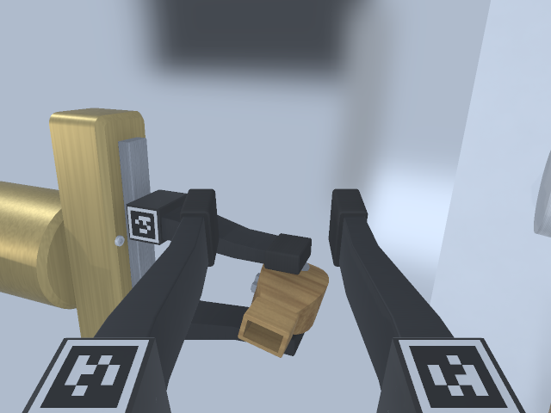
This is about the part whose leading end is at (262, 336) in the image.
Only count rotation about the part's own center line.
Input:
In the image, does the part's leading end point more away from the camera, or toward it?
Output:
toward
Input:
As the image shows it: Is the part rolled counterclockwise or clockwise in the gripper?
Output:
clockwise
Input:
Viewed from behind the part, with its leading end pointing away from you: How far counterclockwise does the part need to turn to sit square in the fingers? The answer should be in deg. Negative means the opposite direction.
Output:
-14
